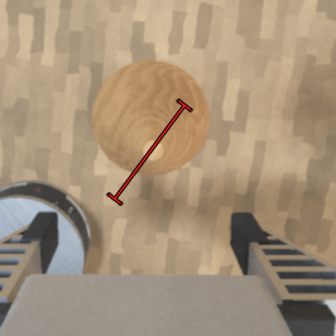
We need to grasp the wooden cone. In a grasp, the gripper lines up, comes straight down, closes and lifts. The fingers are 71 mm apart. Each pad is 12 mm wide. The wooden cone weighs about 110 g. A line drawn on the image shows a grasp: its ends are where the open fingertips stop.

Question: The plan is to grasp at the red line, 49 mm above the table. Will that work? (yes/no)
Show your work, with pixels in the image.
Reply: Open fingertips: [114, 198] and [184, 105]
Way in: clear.
The fingers overlap it by 37 mm from their tips.
Width at the pads: 40 mm
Once gripped, the pads press on it about 25° from head-on.
Weight: about 110 g
Center of mass: [151, 126], 5 mm horizontally from the middle of where it's gripped
The pads can hold that.
Answer: yes
